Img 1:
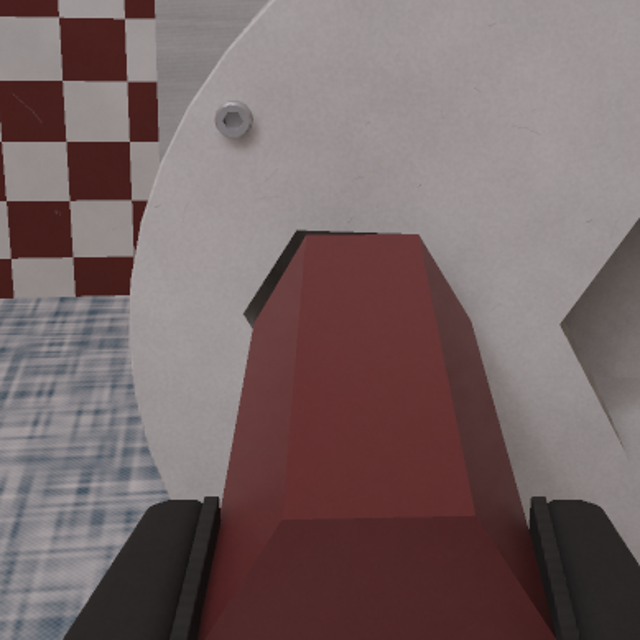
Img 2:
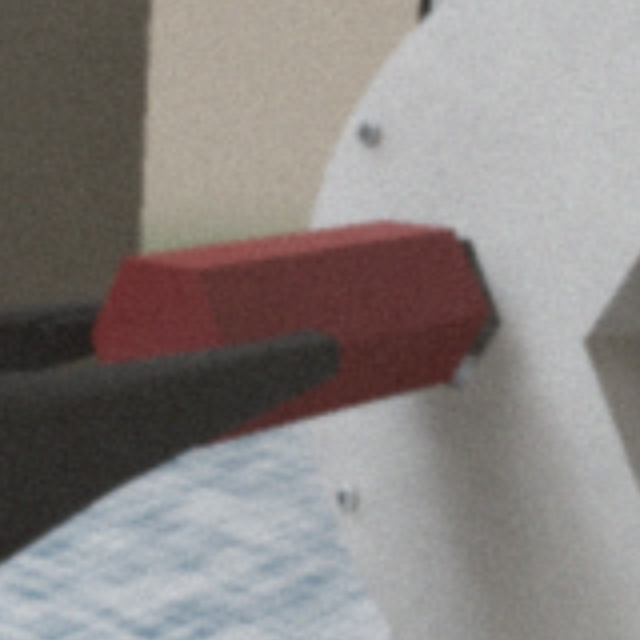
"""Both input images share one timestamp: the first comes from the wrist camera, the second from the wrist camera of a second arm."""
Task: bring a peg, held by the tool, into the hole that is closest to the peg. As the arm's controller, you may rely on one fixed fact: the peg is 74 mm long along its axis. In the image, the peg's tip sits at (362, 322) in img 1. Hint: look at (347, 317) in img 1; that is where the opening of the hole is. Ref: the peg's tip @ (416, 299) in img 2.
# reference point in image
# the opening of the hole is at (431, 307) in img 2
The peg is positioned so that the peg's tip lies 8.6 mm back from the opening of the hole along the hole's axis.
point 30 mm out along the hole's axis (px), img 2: (337, 321)
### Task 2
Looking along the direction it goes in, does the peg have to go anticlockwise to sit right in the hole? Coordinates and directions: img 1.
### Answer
No
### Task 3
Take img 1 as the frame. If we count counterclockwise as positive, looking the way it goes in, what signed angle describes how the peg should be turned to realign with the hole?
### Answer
-2°
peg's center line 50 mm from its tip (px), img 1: (371, 503)
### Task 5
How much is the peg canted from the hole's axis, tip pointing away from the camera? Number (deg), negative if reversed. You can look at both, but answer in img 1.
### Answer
-1
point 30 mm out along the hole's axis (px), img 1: (342, 400)
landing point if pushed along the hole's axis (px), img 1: (363, 302)
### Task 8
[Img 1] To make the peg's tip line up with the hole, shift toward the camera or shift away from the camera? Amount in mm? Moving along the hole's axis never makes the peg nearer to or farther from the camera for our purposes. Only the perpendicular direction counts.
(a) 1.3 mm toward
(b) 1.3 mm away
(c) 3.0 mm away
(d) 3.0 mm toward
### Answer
c
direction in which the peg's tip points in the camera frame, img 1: [-0.03, -0.33, 0.94]
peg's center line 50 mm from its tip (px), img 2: (253, 332)
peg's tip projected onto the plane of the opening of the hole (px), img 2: (442, 295)
